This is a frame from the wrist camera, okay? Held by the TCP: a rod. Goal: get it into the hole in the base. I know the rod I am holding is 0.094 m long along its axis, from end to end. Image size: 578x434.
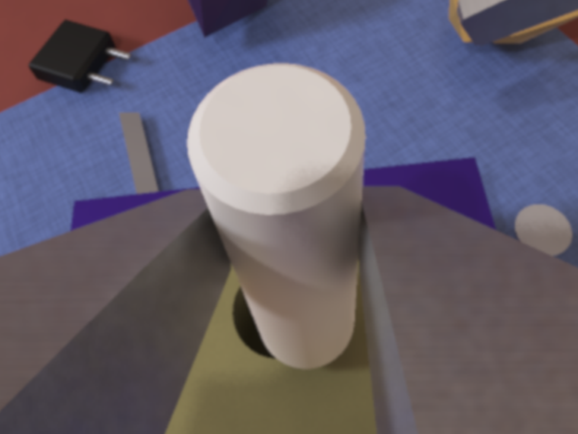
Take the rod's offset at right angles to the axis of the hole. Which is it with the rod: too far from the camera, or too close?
Too close to the camera, 6.0 mm.
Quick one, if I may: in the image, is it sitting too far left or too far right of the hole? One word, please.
right
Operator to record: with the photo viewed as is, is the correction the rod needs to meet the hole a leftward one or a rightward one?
Leftward
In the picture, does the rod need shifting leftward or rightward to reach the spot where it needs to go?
It needs shifting leftward.
